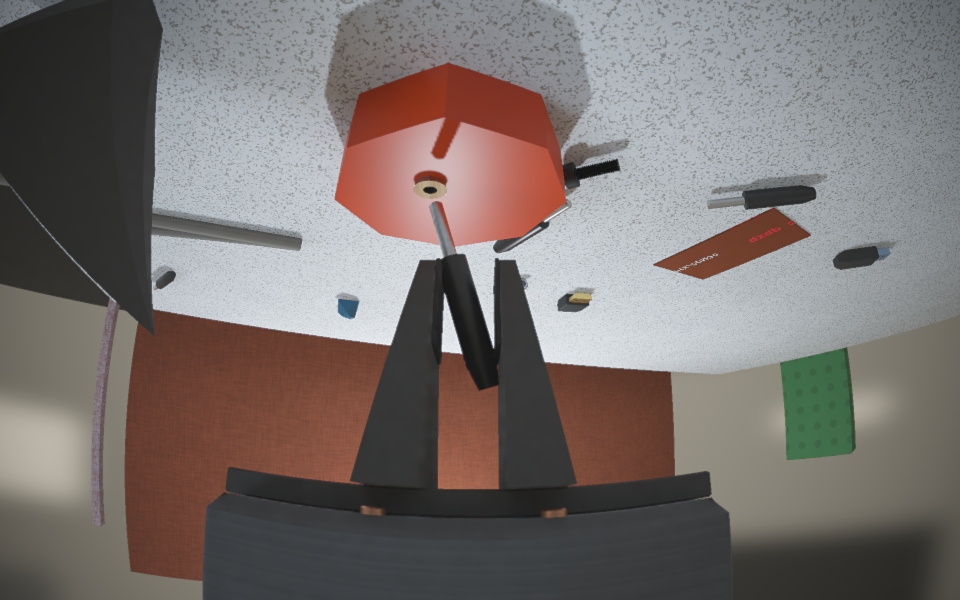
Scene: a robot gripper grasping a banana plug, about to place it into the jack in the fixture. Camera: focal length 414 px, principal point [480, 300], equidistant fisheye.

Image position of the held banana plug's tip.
[435, 203]

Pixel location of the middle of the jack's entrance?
[430, 190]

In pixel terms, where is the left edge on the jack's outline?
[422, 189]

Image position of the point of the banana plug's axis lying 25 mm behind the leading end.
[458, 283]

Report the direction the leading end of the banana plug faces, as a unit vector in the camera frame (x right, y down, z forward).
[-0.28, -0.94, 0.21]

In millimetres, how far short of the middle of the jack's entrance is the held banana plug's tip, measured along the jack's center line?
7 mm

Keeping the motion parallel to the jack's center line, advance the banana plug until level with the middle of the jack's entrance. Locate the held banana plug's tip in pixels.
[436, 184]

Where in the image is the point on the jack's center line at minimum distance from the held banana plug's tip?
[428, 208]

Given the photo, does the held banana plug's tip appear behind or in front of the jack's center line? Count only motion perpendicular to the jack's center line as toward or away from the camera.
in front

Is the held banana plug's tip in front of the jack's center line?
yes

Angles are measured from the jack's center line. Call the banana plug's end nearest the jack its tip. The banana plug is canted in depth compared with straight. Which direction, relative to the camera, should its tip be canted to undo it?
Away from the camera

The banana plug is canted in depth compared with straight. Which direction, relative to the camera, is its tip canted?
Toward the camera

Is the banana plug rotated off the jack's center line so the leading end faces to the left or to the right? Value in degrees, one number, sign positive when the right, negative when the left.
-17

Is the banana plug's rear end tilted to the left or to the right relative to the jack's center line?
right
